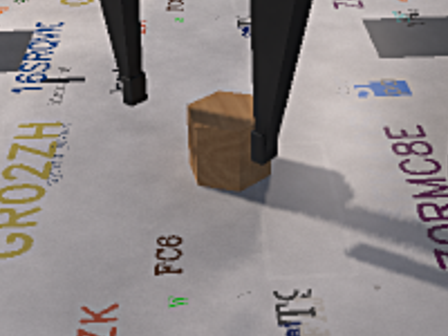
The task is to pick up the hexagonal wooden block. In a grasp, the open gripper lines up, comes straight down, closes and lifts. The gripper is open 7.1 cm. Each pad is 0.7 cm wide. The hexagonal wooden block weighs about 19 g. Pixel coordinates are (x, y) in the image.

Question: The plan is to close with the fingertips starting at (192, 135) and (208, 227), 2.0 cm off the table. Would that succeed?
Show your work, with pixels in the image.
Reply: Way in: a finger hits the hexagonal wooden block at (200, 113).
Answer: No.
